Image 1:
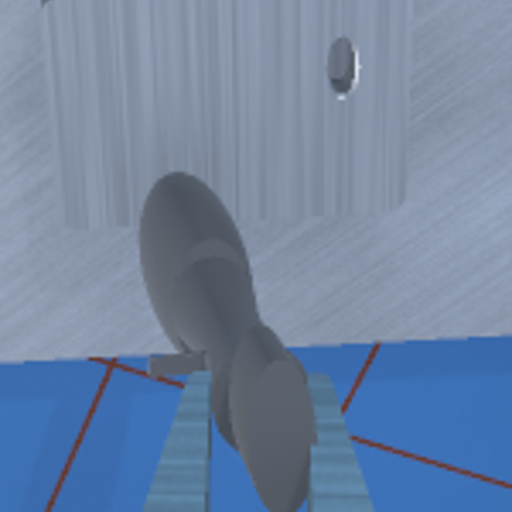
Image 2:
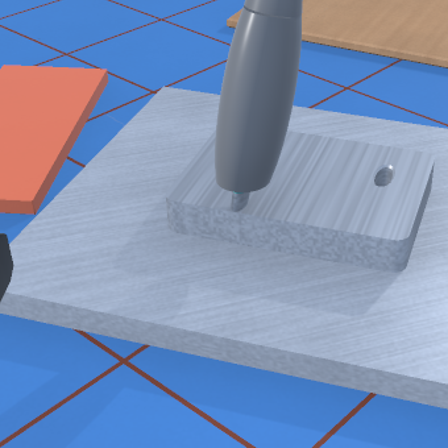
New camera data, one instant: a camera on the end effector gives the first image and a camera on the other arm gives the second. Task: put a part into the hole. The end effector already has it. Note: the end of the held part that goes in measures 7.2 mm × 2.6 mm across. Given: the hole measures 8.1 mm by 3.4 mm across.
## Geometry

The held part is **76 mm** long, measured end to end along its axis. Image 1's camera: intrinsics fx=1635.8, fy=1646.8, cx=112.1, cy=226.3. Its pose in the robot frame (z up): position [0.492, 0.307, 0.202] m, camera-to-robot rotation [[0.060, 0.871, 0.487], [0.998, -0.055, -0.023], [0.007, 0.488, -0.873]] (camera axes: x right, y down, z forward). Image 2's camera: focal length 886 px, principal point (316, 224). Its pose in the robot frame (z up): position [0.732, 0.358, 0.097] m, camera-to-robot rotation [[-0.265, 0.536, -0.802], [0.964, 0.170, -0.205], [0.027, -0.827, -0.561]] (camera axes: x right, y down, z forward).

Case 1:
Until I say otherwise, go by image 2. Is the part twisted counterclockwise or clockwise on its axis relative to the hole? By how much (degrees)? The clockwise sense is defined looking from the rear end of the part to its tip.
0.7 deg clockwise

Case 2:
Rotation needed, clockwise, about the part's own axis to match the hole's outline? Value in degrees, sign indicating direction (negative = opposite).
-0.7

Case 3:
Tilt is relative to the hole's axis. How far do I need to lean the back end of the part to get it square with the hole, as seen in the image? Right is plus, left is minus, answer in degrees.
-9.4°

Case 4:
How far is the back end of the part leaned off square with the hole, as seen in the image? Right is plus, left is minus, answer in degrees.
9.4°

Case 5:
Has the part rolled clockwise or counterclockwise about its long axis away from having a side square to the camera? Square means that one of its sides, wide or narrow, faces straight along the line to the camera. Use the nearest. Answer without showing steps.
Clockwise

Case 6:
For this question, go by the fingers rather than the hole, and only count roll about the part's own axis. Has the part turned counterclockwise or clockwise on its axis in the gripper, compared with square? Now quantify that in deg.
2.4 deg counterclockwise

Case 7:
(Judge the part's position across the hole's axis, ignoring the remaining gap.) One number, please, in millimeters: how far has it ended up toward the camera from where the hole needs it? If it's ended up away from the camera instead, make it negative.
+14.2 mm

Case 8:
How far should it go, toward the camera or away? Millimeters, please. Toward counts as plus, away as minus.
-14.2 mm

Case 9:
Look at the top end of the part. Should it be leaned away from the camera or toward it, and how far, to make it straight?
Toward the camera, 11.4 degrees

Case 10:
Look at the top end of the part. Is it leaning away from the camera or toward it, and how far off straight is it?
Away from the camera, 11.4 degrees

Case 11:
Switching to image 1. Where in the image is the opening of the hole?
(342, 68)

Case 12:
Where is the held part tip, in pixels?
(170, 221)

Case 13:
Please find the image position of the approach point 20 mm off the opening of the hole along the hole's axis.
(364, 136)

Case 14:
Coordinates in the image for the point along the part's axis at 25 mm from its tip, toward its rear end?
(197, 275)

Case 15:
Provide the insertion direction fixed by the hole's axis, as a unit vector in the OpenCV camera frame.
[-0.01, -0.49, 0.87]

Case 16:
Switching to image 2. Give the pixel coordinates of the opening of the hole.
(383, 175)

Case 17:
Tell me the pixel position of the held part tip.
(239, 205)

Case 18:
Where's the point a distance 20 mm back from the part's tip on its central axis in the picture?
(256, 103)

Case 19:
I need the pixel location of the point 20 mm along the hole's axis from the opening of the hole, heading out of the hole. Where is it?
(391, 84)

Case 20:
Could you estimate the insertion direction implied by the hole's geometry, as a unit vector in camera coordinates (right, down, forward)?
[-0.03, 0.83, 0.56]

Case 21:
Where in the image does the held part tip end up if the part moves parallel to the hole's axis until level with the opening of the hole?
(239, 209)

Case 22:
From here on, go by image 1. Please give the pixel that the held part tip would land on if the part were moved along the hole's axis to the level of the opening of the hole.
(169, 218)

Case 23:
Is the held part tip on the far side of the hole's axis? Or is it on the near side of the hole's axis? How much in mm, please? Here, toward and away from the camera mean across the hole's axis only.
17.1 mm to the far side
